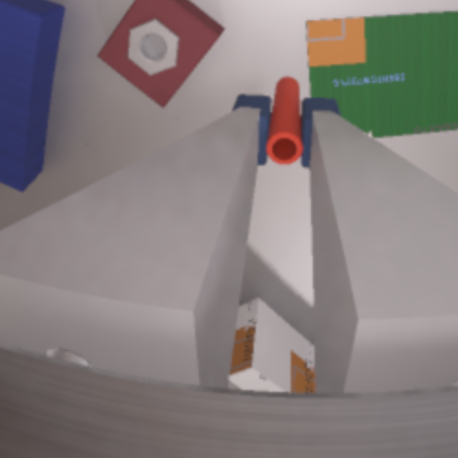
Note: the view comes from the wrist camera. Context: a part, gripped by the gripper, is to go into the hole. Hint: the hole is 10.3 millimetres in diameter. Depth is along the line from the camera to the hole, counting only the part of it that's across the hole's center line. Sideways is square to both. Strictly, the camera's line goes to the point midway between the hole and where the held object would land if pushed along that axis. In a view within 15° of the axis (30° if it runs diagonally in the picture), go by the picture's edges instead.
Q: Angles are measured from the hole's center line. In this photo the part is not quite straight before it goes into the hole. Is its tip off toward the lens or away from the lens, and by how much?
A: Away from the lens, 4.2°
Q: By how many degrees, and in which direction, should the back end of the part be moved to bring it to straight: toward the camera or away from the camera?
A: 4.2°, away from the camera
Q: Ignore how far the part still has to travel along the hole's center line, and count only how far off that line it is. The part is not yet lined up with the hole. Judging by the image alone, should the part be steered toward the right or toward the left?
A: Toward the left
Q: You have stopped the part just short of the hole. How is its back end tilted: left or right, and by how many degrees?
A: Left, 2.3°
